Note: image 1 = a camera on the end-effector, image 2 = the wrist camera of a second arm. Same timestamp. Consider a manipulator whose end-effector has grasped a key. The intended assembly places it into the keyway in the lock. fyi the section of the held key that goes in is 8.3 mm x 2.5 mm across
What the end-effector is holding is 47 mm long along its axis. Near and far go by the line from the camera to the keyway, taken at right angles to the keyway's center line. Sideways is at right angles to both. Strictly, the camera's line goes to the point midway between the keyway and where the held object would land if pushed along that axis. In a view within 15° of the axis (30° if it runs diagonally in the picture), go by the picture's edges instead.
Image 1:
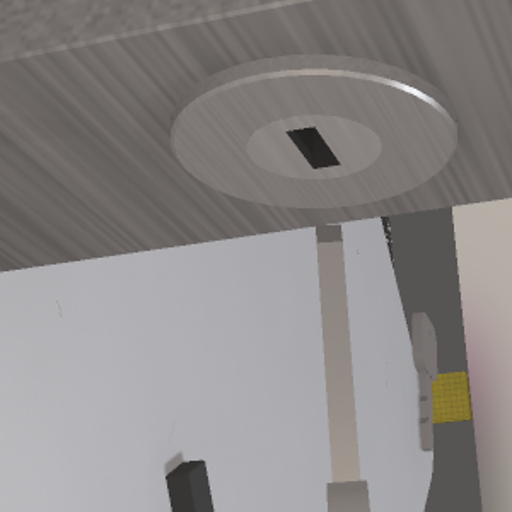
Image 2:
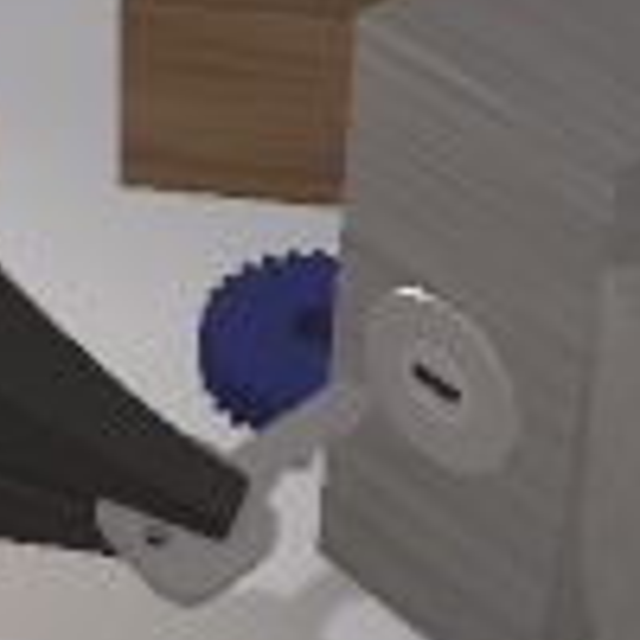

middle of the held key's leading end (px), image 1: (328, 230)
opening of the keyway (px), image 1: (314, 148)
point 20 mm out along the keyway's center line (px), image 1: (314, 326)
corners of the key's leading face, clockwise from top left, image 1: (315, 226), (341, 224), (341, 234), (316, 235)
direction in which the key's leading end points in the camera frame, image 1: [-0.06, -0.92, 0.39]
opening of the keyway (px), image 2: (436, 384)
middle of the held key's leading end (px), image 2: (368, 395)
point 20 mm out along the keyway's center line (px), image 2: (339, 449)
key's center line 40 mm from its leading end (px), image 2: (168, 532)
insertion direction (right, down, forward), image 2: [0.72, -0.40, 0.56]
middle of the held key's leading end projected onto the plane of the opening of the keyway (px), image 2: (421, 359)
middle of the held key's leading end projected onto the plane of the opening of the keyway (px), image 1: (327, 130)

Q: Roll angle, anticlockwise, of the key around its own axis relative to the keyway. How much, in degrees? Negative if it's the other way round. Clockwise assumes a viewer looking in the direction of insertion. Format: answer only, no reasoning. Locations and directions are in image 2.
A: -17

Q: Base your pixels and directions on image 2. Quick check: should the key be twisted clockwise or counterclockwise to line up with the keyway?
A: counterclockwise

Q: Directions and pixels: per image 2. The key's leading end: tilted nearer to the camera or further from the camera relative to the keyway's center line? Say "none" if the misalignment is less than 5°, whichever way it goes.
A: none

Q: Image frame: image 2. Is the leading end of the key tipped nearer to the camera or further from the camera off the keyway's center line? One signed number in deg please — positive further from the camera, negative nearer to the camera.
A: 4

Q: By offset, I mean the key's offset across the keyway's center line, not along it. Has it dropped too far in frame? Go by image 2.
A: No
